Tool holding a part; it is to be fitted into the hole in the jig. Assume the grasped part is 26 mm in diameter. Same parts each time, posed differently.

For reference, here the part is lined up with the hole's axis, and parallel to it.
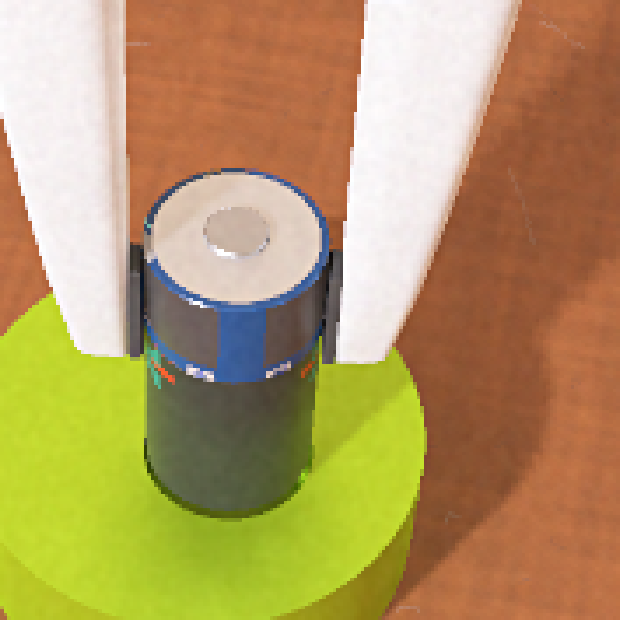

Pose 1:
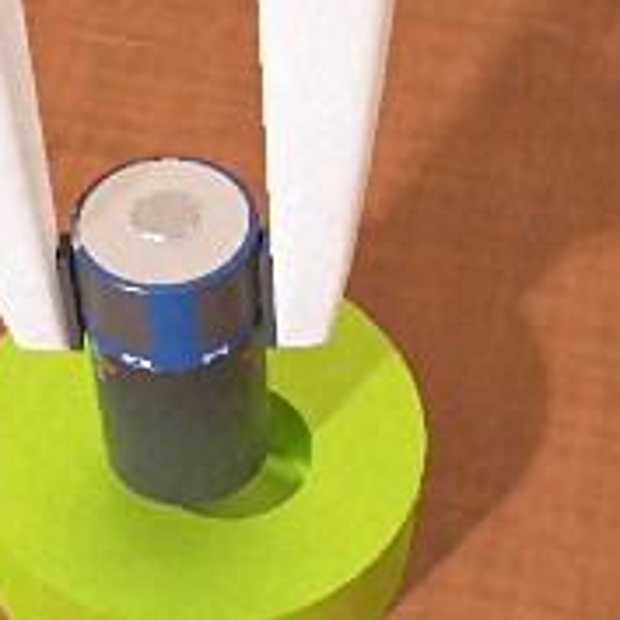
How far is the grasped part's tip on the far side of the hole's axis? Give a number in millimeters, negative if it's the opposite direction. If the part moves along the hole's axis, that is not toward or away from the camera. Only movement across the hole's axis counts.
-1

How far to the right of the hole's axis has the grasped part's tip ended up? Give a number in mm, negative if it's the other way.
-6
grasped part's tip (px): (188, 440)
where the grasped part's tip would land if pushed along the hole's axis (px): (188, 450)

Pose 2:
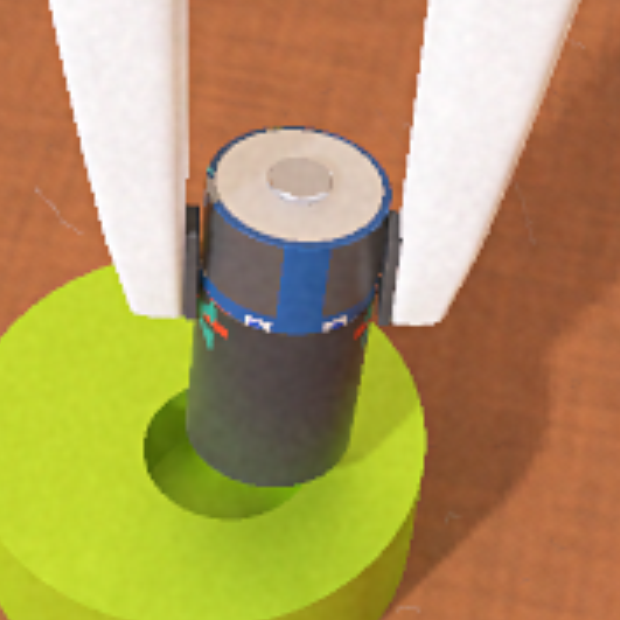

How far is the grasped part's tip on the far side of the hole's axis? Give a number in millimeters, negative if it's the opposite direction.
1

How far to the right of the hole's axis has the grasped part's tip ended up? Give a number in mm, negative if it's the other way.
6
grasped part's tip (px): (268, 426)
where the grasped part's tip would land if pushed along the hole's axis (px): (267, 447)

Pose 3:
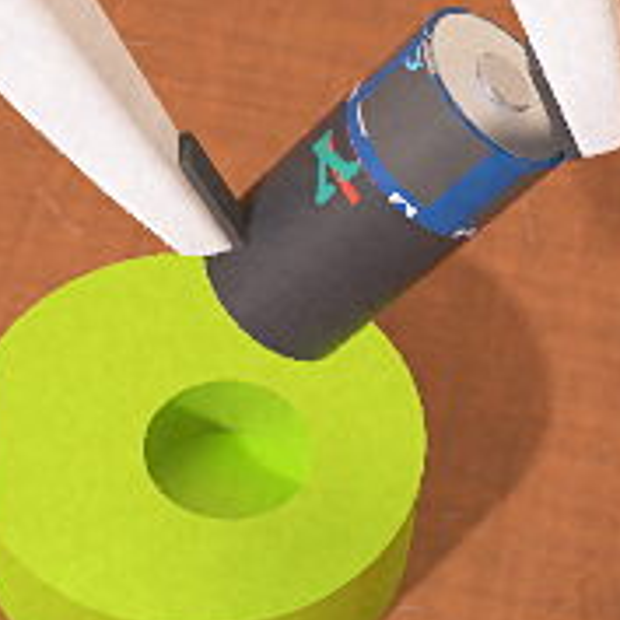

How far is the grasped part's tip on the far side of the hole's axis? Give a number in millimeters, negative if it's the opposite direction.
6

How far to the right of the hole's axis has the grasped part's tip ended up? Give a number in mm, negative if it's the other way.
6
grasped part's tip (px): (274, 286)
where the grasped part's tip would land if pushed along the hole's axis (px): (266, 421)

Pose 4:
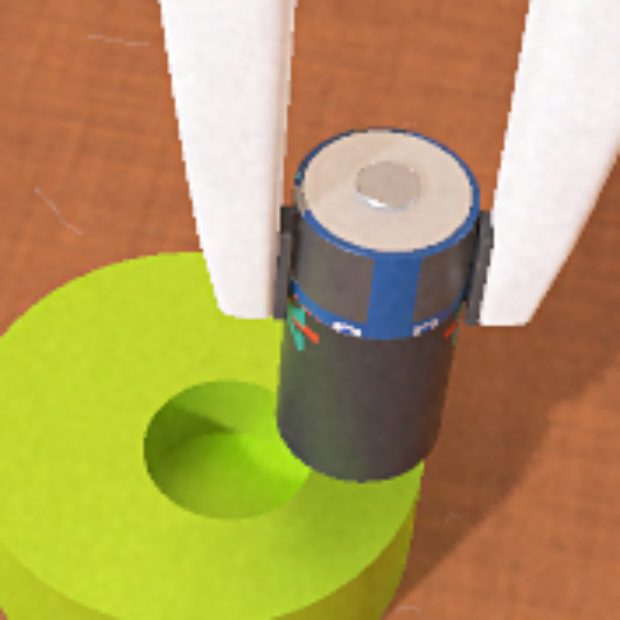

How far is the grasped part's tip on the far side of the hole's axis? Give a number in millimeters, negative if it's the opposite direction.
3

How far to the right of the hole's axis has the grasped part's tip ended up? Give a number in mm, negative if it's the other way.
20
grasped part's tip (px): (357, 418)
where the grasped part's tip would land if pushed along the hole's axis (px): (354, 443)

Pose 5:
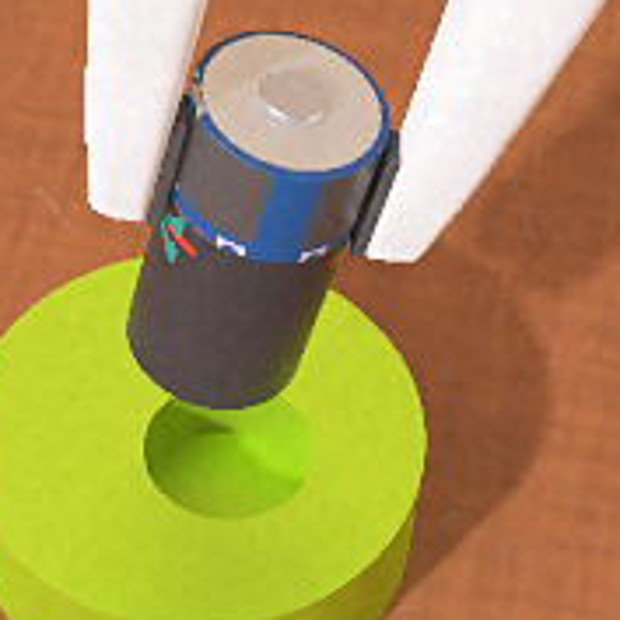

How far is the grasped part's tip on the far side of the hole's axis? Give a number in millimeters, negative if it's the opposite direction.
-2

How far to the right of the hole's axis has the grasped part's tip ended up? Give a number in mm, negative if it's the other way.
-3
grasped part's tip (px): (213, 339)
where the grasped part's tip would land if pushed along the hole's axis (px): (210, 455)

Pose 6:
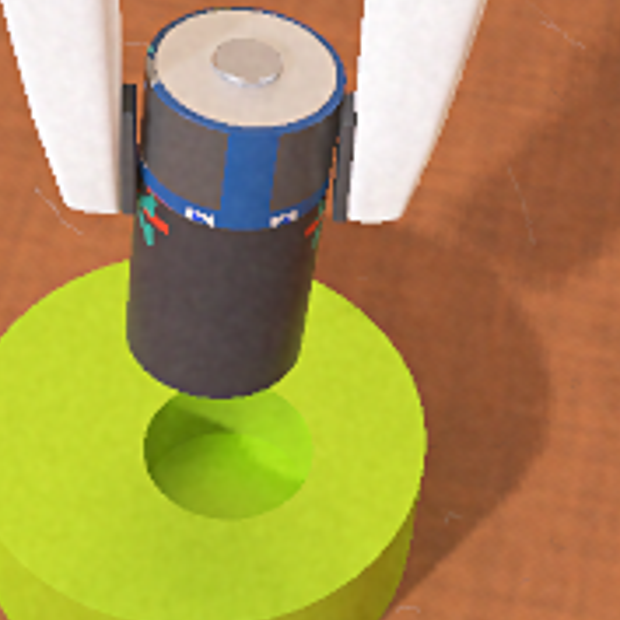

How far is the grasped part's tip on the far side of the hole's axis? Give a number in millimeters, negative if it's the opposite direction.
0

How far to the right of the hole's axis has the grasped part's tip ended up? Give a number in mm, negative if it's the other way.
-3
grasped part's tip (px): (213, 335)
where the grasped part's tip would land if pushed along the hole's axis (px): (210, 447)

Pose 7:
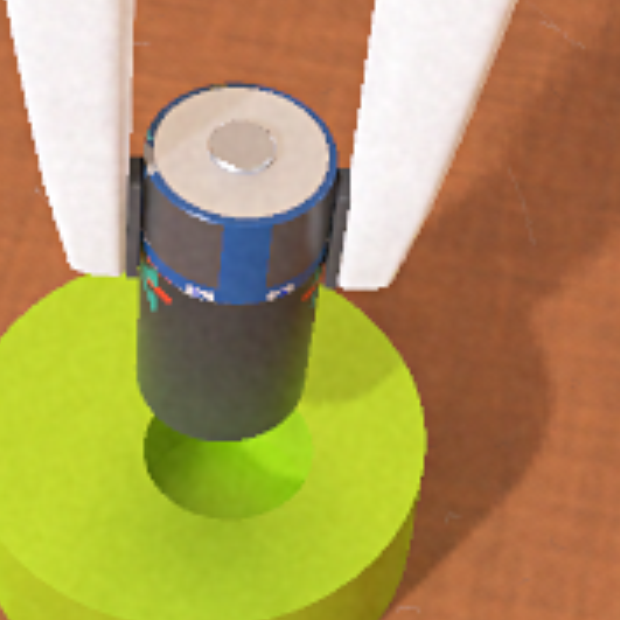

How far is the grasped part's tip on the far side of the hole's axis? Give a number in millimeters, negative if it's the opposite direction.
3

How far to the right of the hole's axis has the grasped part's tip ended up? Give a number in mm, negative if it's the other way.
-2
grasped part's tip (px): (220, 373)
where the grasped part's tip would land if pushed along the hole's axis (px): (218, 431)
